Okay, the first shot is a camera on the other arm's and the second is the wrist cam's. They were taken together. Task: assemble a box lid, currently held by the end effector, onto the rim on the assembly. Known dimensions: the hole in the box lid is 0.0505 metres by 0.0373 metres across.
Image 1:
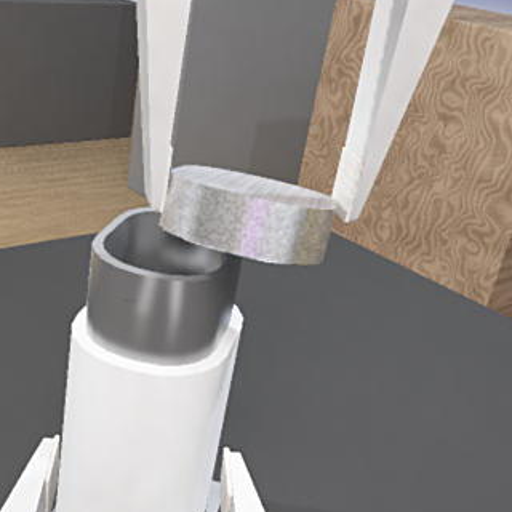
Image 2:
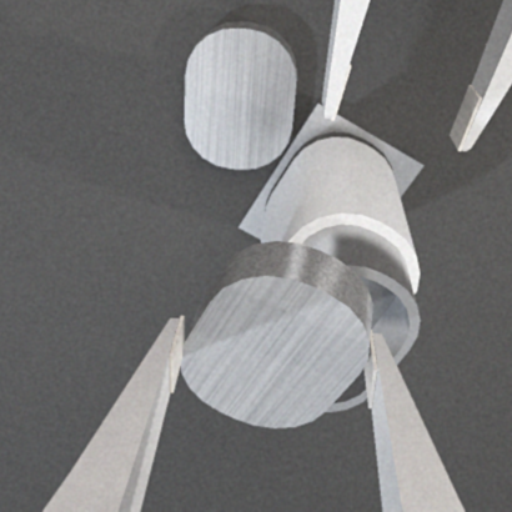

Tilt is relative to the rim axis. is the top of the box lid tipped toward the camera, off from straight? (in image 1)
no
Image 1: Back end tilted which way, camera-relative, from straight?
Away from the camera.
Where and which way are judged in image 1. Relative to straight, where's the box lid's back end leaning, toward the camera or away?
It's leaning away from the camera.
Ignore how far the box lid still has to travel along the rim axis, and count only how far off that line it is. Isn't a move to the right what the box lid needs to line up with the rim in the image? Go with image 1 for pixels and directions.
No
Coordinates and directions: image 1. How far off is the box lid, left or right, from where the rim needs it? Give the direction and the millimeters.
18 mm right
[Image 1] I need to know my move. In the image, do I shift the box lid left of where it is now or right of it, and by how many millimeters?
Left of it, 18 mm
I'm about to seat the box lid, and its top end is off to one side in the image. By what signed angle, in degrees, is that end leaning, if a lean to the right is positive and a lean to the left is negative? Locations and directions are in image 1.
3.8°
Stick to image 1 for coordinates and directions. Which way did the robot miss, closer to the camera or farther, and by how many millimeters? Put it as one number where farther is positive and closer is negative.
-5 mm
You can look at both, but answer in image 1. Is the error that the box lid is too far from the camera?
No
